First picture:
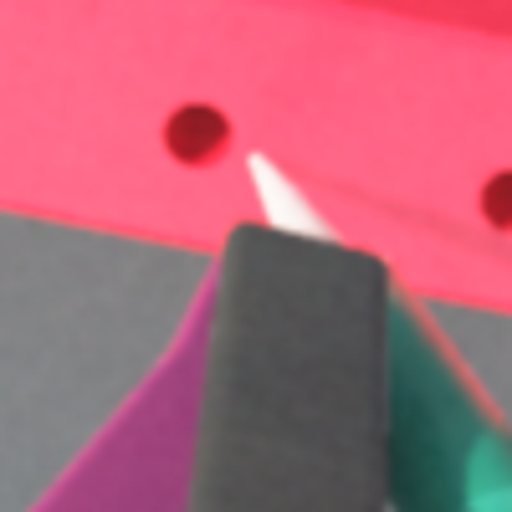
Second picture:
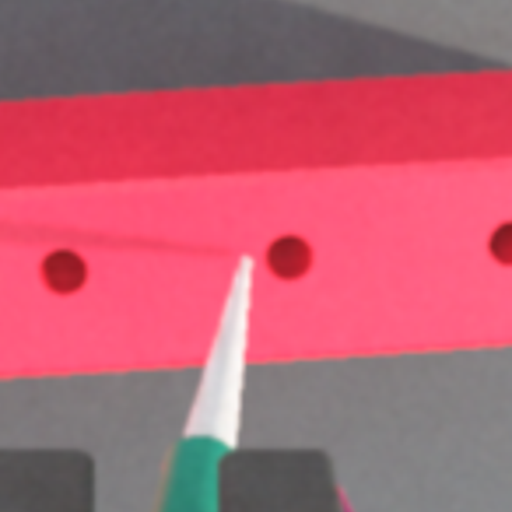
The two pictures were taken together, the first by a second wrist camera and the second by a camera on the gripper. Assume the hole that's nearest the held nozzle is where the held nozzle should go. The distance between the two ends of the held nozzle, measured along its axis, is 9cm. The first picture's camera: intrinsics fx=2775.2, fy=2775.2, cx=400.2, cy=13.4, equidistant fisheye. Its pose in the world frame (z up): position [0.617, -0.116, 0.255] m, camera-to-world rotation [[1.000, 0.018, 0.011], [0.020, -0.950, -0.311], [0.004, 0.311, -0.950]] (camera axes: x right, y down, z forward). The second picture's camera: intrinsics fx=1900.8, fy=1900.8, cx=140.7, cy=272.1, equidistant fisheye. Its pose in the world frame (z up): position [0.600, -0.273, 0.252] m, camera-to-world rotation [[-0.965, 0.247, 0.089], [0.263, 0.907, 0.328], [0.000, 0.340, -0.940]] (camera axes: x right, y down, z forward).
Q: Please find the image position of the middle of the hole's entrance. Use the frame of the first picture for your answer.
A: (198, 135)
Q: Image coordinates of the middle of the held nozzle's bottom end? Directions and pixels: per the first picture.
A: (258, 160)
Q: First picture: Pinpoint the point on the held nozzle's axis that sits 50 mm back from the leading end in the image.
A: (370, 340)
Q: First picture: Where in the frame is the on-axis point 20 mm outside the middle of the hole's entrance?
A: (181, 229)
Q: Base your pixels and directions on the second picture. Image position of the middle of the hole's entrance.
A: (289, 257)
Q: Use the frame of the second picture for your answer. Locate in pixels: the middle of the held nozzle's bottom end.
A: (245, 260)
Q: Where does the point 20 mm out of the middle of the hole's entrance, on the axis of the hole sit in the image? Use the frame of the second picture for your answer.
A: (302, 319)
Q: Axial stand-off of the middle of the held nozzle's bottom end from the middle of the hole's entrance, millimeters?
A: 1.5 mm
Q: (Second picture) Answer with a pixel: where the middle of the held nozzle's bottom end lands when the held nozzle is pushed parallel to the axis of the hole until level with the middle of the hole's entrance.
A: (245, 256)
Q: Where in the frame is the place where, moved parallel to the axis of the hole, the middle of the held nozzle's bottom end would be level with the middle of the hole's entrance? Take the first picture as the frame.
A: (258, 154)
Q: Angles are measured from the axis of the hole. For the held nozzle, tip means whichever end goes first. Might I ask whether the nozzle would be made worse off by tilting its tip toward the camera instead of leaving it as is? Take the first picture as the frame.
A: No
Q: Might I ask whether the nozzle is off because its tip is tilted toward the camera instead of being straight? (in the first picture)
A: No
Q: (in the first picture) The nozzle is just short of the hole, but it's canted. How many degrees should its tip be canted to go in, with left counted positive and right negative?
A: -10°
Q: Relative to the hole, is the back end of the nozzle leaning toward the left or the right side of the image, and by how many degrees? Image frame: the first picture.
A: Toward the right side, 10 degrees
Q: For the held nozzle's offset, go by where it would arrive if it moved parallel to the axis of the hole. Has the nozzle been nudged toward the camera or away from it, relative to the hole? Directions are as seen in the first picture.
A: Away from it
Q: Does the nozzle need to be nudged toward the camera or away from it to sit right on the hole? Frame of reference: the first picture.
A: Toward it
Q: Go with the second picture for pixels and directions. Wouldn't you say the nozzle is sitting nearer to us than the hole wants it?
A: Yes
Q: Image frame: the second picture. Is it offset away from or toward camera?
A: Toward
